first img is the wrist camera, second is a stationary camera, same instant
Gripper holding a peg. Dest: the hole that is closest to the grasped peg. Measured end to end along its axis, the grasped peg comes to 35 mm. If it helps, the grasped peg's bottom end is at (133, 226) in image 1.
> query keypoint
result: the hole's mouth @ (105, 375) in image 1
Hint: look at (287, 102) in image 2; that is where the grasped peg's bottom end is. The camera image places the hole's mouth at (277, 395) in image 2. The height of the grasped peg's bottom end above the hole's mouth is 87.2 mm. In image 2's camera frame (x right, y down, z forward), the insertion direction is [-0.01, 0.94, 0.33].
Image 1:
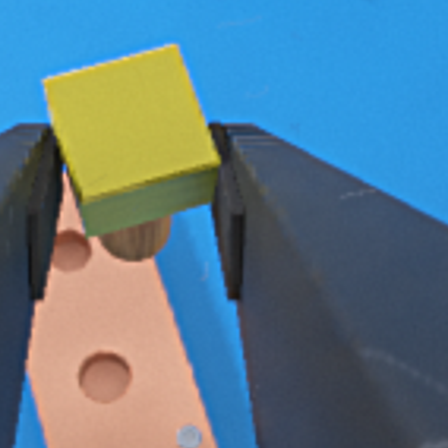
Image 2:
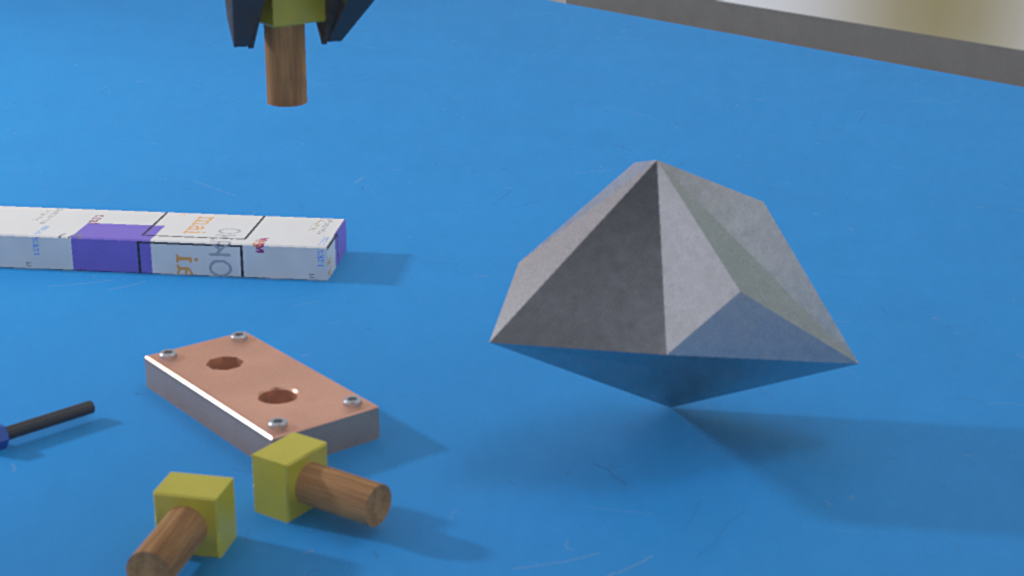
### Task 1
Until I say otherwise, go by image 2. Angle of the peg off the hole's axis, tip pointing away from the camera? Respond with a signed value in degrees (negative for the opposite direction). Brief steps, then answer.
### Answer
Tip at (287, 102)
20 mm back along its center line: (284, 30)
If it were straight, that would be at (284, 30)
The difference has a component of 0.4 px closer to the camera
At about 0.62 px/mm, that's 0.4 / 0.62 = 0.6 mm
Its top leans asin(0.6 / 20) = 2° that way, so its tip points farther from the camera
=> +2

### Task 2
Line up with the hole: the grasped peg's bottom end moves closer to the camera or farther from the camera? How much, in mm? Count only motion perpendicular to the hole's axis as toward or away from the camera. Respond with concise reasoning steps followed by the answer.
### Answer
Image 2: tip at (287, 102), hole at (277, 395)
Image 1: tip at (133, 226), hole at (105, 375)
Let g be the gap along the axis, d the offset away from image 2's camera, and s the offset to the right in image 2
s ≈ 6.0 mm
In image 2 it looks 81.2 mm out along the axis: 0.92 g + 0.4 d = 81.2
In image 1 it looks 21.0 mm out along the axis: 0.24 g + 0.91 d - 0.35 s = 21.0
Solving: g = 87.2 mm, d = 2.4 mm
=> 2.4 mm closer

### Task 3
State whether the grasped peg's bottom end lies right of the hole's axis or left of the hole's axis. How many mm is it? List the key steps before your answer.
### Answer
Tip at (287, 102), hole at (277, 395)
Gap along the axis ≈ 87.2 mm
Pushed straight in, it lands at (298, 390)
Its miss has a component of 20.5 px right
Scale that way ≈ 3.41 px/mm
Offset = 20.5 / 3.41 = 6.0 mm
=> 6.0 mm right

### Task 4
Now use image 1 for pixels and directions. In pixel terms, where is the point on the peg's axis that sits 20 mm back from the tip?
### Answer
(131, 172)

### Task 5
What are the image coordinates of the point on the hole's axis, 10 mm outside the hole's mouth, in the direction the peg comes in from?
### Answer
(104, 364)

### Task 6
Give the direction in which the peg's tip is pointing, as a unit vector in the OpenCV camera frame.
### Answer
[0.01, 0.39, 0.92]

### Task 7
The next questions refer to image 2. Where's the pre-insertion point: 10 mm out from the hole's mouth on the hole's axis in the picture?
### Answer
(276, 364)

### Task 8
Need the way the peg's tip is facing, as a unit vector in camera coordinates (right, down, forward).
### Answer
[-0.02, 0.93, 0.36]

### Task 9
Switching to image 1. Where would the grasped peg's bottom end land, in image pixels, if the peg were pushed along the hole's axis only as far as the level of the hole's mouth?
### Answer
(134, 369)
